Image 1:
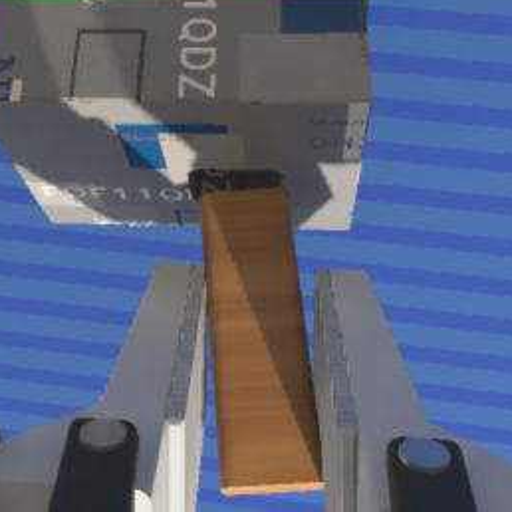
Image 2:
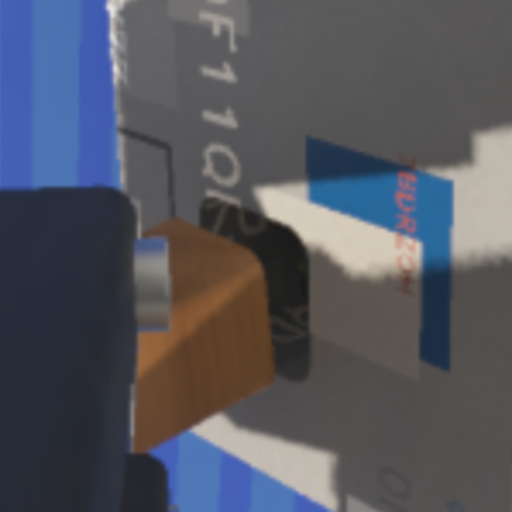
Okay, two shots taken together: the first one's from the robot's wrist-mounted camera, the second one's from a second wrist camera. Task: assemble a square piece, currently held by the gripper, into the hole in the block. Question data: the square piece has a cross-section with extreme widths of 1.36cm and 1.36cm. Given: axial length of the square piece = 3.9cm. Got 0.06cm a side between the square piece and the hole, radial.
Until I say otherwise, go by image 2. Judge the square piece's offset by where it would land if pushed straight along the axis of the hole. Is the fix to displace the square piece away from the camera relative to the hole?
No
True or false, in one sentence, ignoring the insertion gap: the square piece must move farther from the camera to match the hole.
False, it must not move farther from the camera.
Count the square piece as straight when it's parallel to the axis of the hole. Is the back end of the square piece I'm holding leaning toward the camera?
No.
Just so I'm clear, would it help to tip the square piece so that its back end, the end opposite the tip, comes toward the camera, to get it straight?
Yes
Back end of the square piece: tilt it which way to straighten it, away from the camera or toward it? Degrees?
Toward the camera, 4°
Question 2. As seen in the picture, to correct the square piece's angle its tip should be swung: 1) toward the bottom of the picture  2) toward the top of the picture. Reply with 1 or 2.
1
